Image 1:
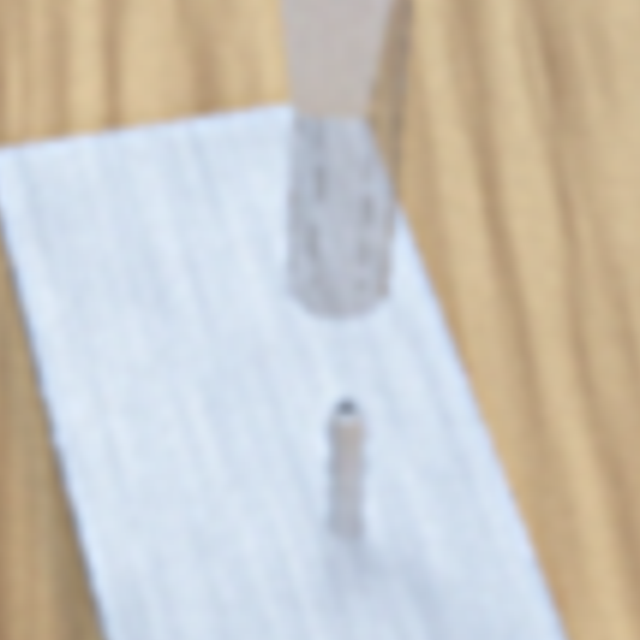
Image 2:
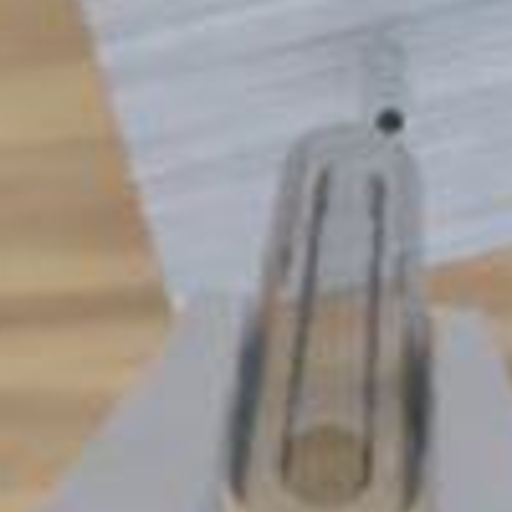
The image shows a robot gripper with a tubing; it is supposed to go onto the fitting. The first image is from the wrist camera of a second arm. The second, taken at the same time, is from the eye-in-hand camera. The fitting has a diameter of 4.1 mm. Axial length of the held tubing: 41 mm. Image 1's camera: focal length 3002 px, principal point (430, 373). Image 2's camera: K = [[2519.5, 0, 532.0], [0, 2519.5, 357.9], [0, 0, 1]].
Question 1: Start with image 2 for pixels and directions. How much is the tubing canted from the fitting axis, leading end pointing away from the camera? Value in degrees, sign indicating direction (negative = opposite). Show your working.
If it were straight, the tubing would be seen about 17° from end-on
It's seen about 19° from end-on
Its tail end leans 19 - 17 = 2° away from the camera, so its leading end points towards the camera
Answer: -2
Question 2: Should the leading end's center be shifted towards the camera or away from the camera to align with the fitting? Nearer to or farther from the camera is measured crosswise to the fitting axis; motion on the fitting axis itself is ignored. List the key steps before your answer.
Image 2: leading end at (350, 191), fitting at (390, 122)
Image 1: leading end at (337, 284), fitting at (346, 408)
Let g be the gap along the axis, d the offset away from image 2's camera, and s the offset to the right in image 2
s ≈ -3.3 mm
In image 2 it looks 3.8 mm out along the axis: 0.26 g + 0.96 d + 0.03 s = 3.8
In image 1 it looks 11.3 mm out along the axis: 0.68 g + 0.11 d + 0.72 s = 11.3
Solving: g = 20.3 mm, d = -1.4 mm
Answer: away
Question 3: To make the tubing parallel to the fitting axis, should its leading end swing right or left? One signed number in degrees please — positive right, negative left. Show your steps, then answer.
Leading end at (350, 191)
30 mm back along its center line: (333, 376)
If it were straight, that would be at (370, 355)
The difference has a component of 39.4 px left
At about 19.17 px/mm, that's 39.4 / 19.17 = 2.1 mm
Its tail end leans asin(2.1 / 30) = 4° that way, so its leading end points right
Answer: -4
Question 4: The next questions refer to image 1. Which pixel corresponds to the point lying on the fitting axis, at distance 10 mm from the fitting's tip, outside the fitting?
(347, 335)
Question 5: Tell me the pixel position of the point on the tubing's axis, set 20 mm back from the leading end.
(346, 128)
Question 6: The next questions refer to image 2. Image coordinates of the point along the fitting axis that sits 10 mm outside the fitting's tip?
(397, 160)
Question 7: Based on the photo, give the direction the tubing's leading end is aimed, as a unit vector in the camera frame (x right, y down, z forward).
[-0.04, -0.38, 0.92]
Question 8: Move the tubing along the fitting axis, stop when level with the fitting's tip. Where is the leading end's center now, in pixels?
(340, 109)
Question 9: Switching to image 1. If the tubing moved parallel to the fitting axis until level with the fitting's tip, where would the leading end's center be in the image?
(337, 435)
